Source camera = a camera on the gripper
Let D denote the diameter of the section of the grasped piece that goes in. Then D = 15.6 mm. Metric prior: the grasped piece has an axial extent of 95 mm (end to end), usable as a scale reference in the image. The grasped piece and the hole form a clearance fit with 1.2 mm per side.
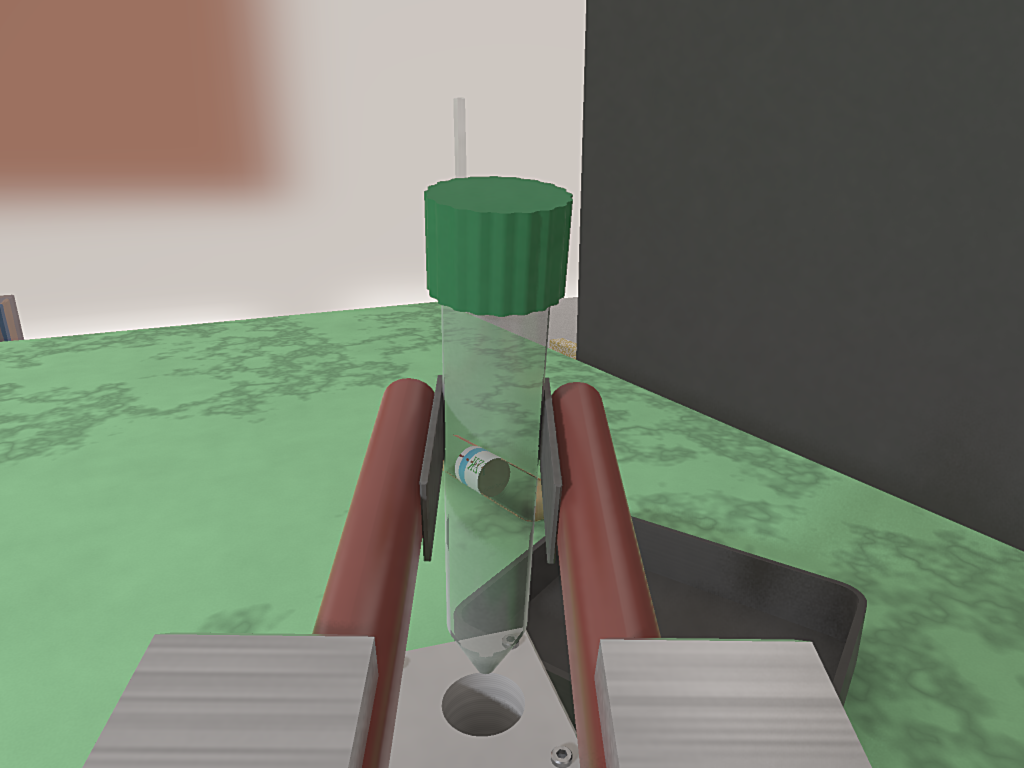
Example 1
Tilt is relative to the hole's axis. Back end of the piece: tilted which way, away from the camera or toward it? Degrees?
Toward the camera, 13°
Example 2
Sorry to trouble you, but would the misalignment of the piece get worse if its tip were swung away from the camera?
Yes
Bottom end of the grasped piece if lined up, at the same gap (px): (482, 649)
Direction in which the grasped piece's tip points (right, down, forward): [-0.04, 0.87, 0.50]
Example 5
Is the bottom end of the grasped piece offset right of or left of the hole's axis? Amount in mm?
Right, 0.6 mm
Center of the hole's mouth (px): (483, 702)
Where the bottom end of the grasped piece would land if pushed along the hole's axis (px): (486, 719)
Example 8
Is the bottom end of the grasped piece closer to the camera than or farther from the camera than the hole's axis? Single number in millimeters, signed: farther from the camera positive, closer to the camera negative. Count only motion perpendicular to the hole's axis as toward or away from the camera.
-4.7
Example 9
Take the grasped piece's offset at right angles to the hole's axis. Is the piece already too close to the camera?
Yes
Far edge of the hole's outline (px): (483, 672)
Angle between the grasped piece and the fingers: 91°
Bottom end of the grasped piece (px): (485, 665)
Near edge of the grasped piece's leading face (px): (485, 674)
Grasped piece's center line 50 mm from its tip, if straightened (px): (481, 437)
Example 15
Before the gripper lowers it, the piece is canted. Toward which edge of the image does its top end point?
Right
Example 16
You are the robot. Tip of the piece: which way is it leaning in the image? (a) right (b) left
b
